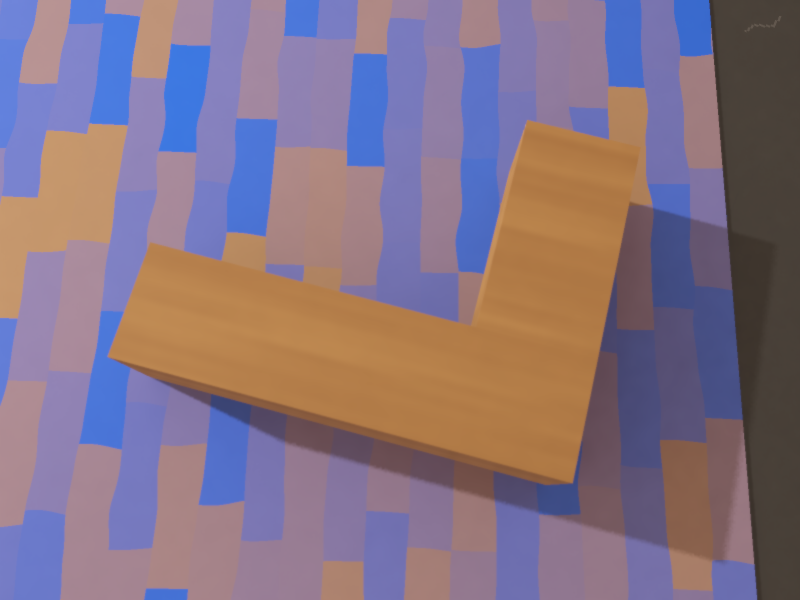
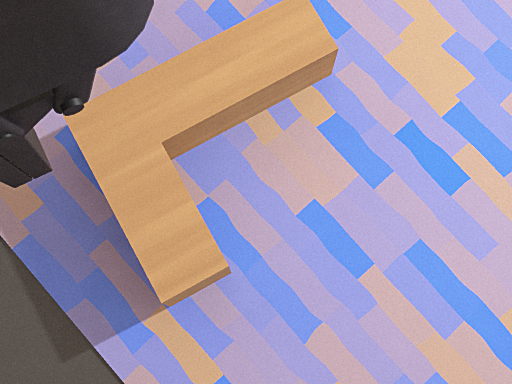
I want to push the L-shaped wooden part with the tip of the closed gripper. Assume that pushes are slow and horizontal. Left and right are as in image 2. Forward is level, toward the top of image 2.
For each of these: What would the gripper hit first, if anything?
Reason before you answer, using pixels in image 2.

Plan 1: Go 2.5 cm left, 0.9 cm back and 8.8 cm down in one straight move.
Path of the gripper's tip: [24, 158] to [27, 238]
Height above the table: 12.1 cm to 3.3 cm
Nothing is in the way.
Answer: Nothing
